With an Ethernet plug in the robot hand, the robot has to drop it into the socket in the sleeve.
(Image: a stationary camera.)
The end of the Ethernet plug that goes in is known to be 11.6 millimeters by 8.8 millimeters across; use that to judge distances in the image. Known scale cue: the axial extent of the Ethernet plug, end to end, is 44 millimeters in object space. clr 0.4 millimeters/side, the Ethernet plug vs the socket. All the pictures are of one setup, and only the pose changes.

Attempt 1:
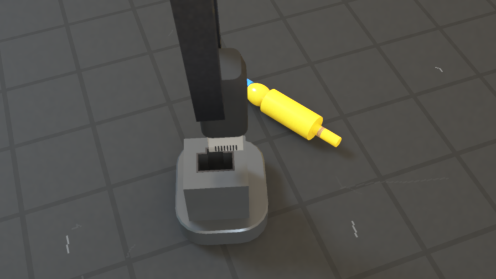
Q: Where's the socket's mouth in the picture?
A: (215, 161)

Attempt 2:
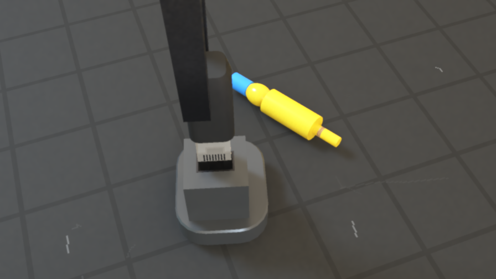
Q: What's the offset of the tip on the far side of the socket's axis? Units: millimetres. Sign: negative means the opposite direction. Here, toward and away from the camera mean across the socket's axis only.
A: 0.0
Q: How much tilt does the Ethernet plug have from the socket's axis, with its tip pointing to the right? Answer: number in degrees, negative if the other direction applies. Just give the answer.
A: 0.0
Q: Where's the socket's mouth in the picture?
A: (215, 161)

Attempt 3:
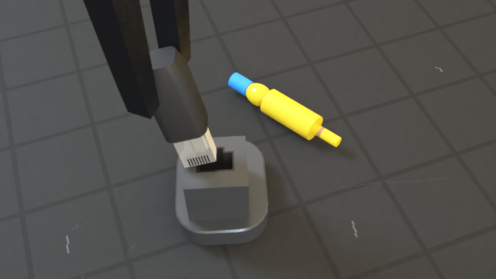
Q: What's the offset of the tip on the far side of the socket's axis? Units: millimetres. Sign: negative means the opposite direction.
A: 0.7
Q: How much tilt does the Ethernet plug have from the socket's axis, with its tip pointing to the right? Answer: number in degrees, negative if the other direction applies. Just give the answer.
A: 12.5
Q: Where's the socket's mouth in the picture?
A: (215, 161)

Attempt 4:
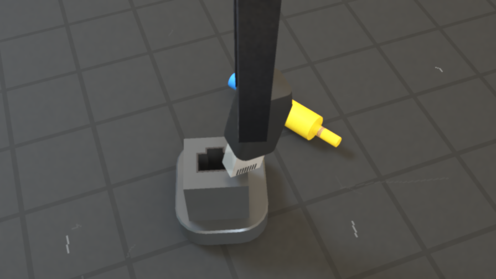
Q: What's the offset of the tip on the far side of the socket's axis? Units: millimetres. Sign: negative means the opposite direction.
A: -4.8
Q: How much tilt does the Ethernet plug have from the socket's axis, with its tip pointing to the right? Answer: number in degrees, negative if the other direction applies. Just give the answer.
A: -11.5
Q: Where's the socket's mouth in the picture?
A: (215, 161)

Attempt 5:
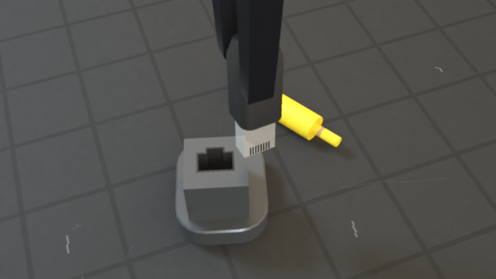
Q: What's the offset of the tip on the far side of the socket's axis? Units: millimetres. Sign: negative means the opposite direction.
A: -1.2
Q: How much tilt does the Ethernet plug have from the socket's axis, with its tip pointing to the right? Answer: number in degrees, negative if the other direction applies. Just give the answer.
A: -0.4
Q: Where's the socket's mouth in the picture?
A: (215, 161)

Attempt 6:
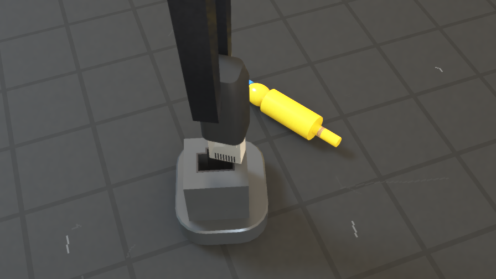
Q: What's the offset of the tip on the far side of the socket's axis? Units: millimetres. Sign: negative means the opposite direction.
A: 2.8
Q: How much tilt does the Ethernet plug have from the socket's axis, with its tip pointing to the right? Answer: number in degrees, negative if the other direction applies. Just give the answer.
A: 0.0
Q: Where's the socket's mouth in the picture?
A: (215, 161)

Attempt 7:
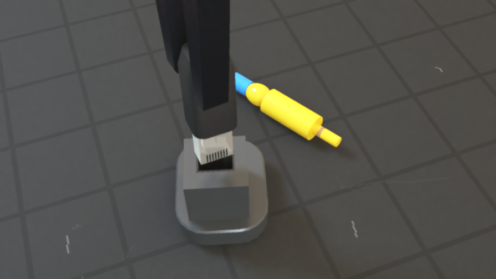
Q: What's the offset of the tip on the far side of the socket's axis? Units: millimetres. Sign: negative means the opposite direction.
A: -3.5
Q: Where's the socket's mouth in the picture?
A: (215, 161)
